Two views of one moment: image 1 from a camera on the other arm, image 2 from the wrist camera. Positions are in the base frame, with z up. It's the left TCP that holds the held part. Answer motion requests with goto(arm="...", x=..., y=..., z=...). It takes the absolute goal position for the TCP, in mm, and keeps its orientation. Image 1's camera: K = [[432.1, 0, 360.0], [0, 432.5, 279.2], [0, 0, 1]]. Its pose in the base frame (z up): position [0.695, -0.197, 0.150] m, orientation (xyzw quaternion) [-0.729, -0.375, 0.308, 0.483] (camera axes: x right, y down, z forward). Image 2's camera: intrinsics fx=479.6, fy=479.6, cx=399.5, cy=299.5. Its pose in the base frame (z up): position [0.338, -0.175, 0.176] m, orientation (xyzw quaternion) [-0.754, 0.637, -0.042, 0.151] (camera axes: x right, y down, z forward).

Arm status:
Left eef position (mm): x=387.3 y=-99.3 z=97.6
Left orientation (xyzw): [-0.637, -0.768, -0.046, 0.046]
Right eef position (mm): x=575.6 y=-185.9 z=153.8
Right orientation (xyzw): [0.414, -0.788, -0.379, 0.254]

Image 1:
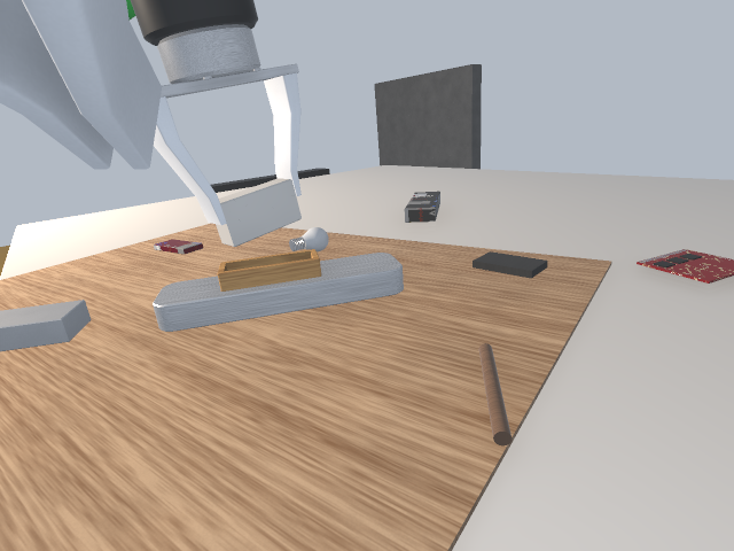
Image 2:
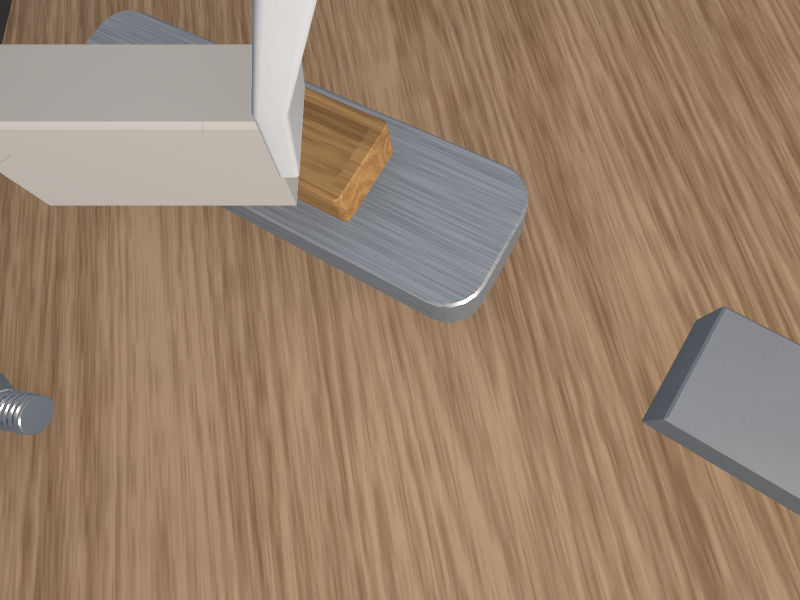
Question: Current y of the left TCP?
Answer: -99.3

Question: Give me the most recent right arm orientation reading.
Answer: [0.414, -0.788, -0.379, 0.254]
